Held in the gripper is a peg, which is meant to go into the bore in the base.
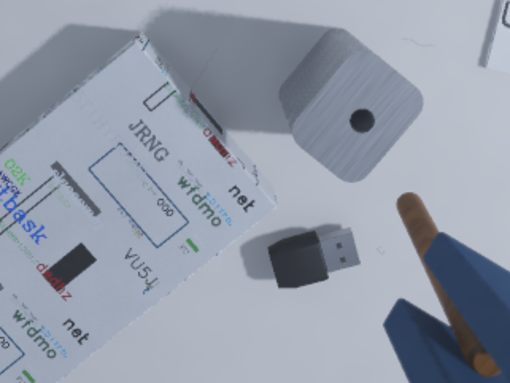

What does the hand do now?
Swing the peg's back end 2° to the right and 3° toward the top of the picture, pivoting on its tip. Move the peg 1.1 mm to the left and 5.9 mm toward the top of the picture. Then push it straight in.
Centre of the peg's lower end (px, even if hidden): [408, 203]
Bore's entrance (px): [362, 120]
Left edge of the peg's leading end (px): [398, 203]
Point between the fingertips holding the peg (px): [453, 301]
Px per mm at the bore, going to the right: 3.5
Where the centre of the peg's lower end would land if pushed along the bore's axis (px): [365, 141]
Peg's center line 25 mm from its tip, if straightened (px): [444, 255]
